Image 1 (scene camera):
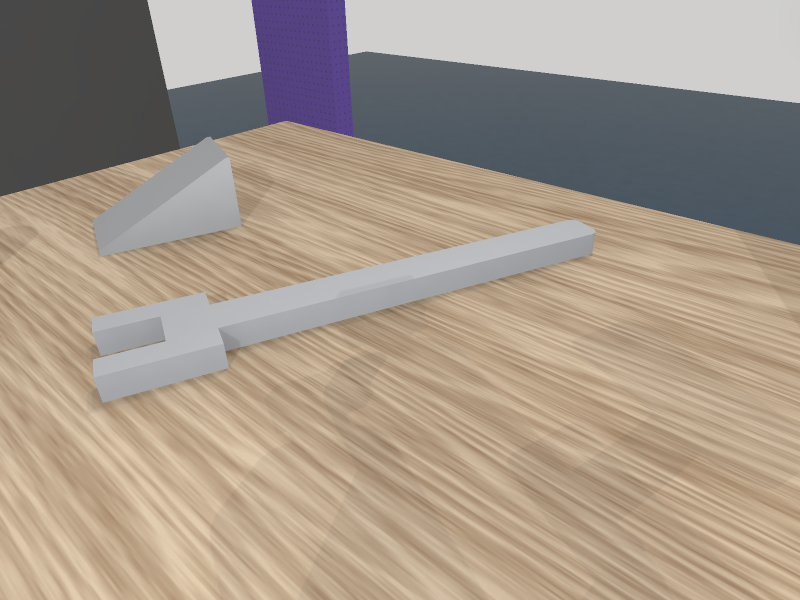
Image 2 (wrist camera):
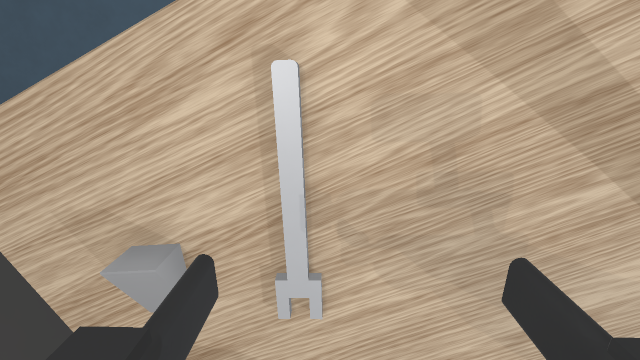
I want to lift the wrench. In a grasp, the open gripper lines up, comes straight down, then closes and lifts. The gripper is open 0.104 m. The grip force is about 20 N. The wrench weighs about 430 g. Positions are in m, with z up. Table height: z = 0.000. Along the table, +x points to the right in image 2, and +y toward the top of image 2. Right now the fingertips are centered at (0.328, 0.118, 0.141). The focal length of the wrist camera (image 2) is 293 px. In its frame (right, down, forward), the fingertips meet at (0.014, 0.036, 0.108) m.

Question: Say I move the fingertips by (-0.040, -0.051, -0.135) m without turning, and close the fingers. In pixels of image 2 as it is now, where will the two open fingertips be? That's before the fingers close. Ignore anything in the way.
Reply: (235, 227) and (356, 228)

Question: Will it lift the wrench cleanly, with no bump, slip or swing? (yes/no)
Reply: yes

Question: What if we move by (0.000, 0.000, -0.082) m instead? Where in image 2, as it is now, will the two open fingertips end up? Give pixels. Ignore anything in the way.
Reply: (265, 194) and (429, 195)

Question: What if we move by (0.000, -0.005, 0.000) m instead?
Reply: (219, 286) and (500, 290)

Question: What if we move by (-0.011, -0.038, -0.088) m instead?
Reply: (254, 242) and (404, 243)

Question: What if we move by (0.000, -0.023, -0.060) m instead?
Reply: (259, 245) and (437, 247)
